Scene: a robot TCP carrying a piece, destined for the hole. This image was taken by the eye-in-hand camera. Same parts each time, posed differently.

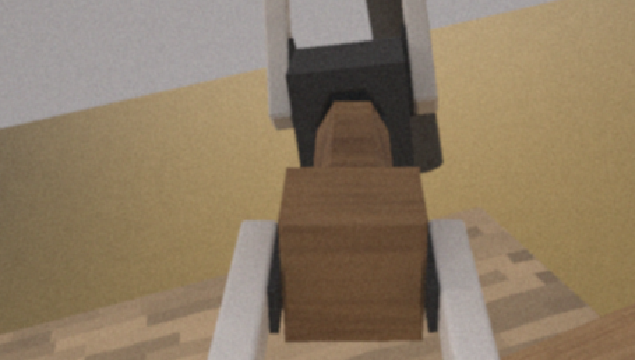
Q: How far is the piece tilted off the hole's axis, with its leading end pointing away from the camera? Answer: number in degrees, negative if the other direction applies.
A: -3
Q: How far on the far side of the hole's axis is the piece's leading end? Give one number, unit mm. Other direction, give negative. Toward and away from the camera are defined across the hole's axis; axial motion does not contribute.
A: -1.9
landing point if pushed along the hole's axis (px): (353, 115)
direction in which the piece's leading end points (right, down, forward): [-0.03, -0.49, 0.87]

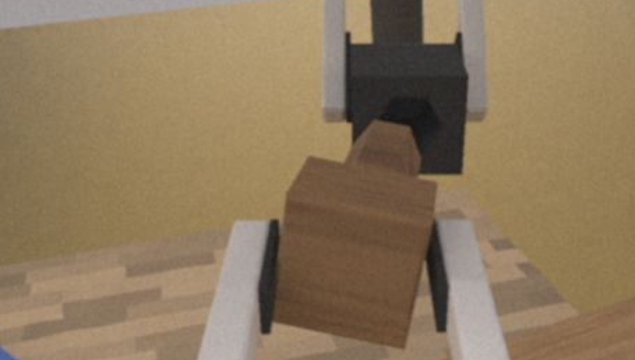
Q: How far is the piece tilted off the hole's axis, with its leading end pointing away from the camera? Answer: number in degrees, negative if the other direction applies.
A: 7
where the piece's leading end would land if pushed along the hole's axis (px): (384, 127)
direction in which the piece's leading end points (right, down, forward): [0.10, -0.40, 0.91]

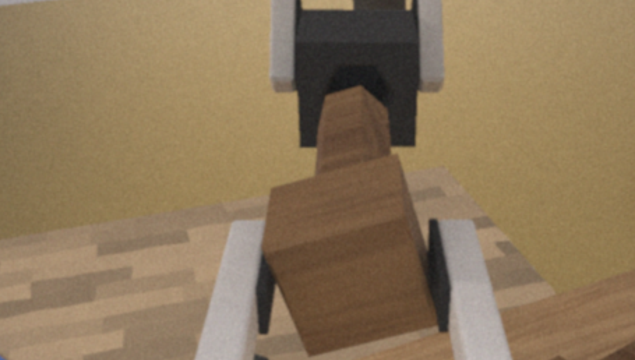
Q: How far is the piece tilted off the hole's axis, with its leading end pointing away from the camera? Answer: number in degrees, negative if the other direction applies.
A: -2
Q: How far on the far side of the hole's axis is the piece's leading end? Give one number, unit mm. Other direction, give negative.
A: 1.7
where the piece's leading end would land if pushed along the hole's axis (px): (352, 102)
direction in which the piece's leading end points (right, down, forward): [-0.03, -0.54, 0.84]

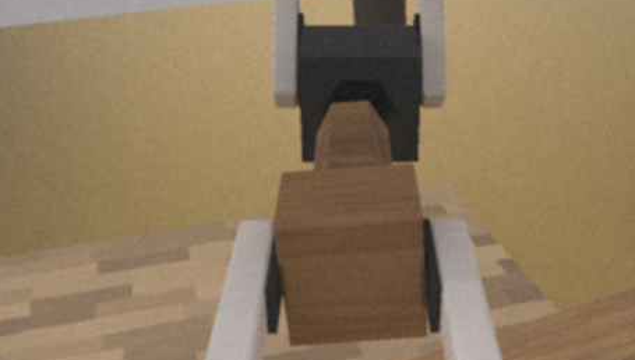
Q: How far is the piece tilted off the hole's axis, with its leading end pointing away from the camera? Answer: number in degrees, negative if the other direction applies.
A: 0
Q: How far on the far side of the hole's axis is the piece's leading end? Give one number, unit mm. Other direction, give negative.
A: 2.5
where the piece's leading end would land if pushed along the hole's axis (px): (352, 119)
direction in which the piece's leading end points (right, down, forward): [-0.03, -0.49, 0.87]
